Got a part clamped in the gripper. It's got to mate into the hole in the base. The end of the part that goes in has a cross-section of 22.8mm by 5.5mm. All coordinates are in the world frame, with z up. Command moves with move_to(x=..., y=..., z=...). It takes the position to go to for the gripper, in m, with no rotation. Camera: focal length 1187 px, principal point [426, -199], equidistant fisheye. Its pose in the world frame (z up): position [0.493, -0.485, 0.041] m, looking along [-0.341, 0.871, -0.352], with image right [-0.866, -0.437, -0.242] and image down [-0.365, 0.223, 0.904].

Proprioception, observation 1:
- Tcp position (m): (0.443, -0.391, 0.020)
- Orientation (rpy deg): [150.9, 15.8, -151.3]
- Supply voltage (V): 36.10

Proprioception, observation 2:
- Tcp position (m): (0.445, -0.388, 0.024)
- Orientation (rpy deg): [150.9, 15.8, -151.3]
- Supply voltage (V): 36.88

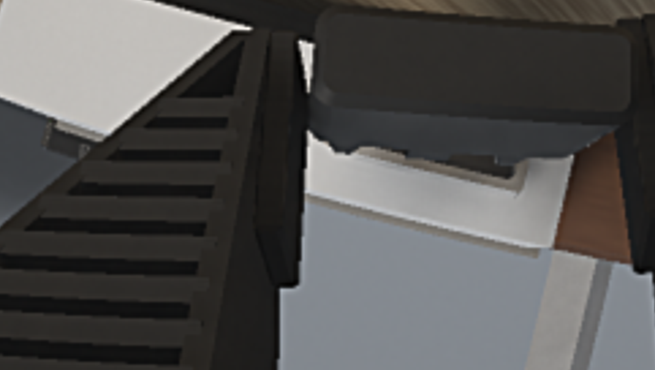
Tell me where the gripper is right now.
(0.445, -0.388, 0.024)
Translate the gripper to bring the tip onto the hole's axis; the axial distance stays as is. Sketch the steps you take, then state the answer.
Now at (0.445, -0.388, 0.024)
Move by (0.000, 0.000, -0.002)
x: 0.445 + 0.000 = 0.445
y: -0.388 + 0.000 = -0.388
z: 0.024 - 0.002 = 0.022
Answer: move_to(x=0.445, y=-0.388, z=0.022)
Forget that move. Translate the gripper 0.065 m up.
move_to(x=0.445, y=-0.388, z=0.089)
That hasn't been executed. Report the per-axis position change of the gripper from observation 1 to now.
(0.002, 0.003, 0.004)
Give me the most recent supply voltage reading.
36.88 V
